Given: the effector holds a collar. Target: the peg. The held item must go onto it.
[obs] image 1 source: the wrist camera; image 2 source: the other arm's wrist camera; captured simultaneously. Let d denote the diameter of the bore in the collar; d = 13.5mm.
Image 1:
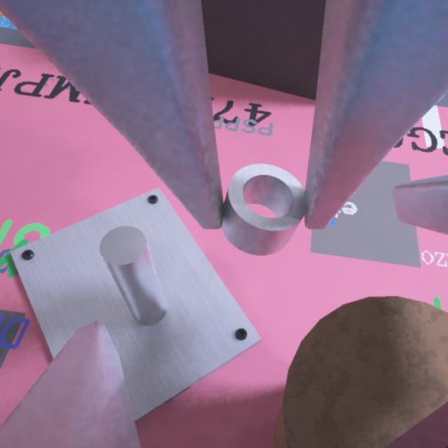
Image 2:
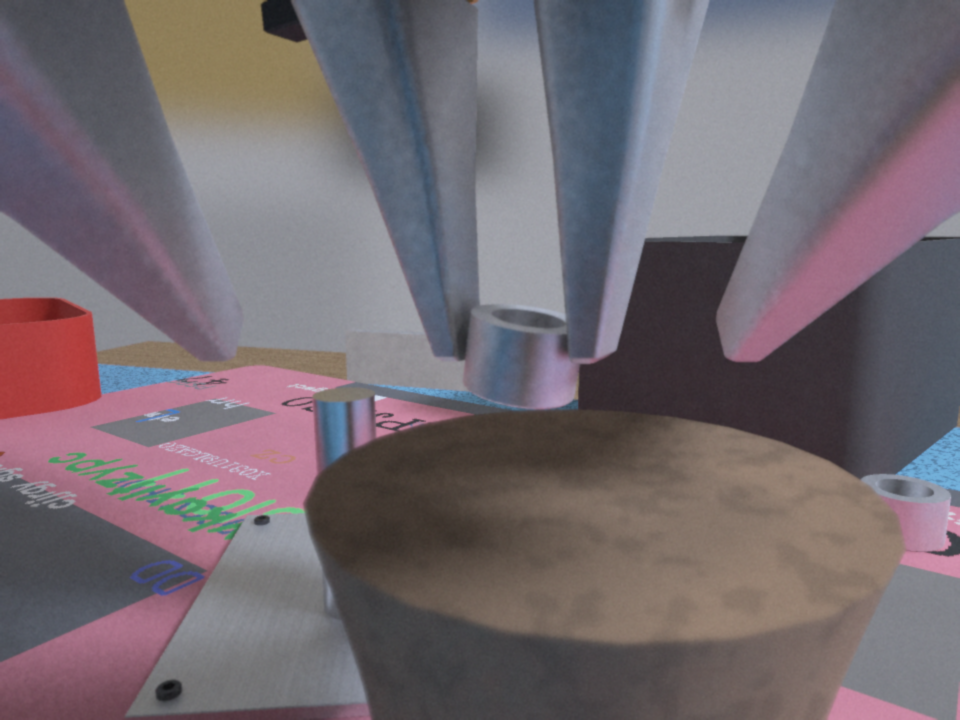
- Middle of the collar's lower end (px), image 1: (256, 223)
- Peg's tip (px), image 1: (123, 244)
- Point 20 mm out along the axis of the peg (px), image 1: (105, 201)
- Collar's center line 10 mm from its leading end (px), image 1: (265, 203)
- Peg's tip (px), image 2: (343, 394)
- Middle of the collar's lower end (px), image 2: (518, 388)
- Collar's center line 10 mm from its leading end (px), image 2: (525, 336)
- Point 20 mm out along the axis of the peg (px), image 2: (339, 296)
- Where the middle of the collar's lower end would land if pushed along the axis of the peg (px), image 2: (518, 409)
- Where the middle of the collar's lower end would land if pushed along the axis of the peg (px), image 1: (255, 231)

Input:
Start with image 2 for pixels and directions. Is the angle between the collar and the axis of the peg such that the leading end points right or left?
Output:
Left

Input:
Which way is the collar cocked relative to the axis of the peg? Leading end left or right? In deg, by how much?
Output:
Left, 7°

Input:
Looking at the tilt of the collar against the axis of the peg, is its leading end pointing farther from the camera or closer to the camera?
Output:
Farther

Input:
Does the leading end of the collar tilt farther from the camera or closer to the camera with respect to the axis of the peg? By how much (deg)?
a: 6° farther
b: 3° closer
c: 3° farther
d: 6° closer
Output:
a

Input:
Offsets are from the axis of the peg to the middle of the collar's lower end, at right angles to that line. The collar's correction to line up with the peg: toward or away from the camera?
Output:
Away

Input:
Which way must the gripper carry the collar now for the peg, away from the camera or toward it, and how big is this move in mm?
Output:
Away from the camera, 15.3 mm.

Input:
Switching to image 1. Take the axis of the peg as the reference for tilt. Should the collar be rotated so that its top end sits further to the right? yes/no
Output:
no

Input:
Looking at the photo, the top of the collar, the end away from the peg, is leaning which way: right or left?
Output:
right
